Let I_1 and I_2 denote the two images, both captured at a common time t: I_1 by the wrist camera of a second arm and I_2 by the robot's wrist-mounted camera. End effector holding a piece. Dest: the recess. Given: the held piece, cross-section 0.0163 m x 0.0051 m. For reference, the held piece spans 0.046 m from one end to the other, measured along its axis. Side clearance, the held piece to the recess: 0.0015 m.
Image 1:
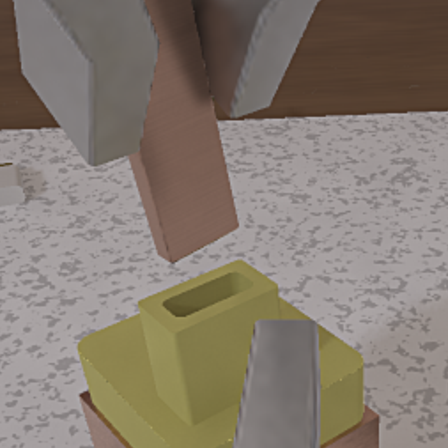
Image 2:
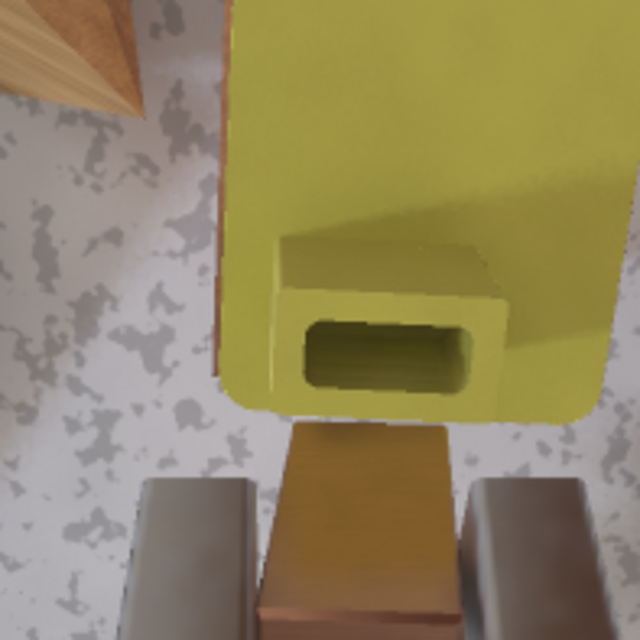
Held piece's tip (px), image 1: (199, 243)
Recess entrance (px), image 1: (208, 293)
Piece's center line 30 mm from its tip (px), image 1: (160, 88)
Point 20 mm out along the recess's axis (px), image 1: (195, 207)
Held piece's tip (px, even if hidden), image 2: (369, 443)
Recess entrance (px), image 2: (387, 357)
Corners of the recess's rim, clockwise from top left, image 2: (306, 319), (475, 327), (467, 395), (301, 387)
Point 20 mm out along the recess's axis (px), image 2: (403, 418)
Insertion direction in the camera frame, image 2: [-0.01, -0.45, 0.89]
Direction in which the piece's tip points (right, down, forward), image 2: [0.08, -0.43, 0.90]
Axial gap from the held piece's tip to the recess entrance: 15 mm
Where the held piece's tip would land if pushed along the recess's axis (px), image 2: (360, 395)
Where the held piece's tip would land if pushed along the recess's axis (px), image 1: (209, 308)
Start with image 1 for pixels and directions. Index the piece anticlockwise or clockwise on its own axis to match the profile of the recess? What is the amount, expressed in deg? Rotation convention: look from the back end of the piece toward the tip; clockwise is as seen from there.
Clockwise, 3 degrees
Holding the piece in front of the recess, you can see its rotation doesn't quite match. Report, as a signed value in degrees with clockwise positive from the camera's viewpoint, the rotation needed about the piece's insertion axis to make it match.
+3 degrees
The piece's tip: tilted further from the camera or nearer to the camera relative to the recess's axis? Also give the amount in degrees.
Further, 1 degree
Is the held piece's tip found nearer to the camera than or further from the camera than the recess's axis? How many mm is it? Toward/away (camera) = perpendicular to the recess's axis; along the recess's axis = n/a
Nearer, 5 mm
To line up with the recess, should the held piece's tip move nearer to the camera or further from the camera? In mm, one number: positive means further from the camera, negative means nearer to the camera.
+5
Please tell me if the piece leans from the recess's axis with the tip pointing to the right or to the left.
Right
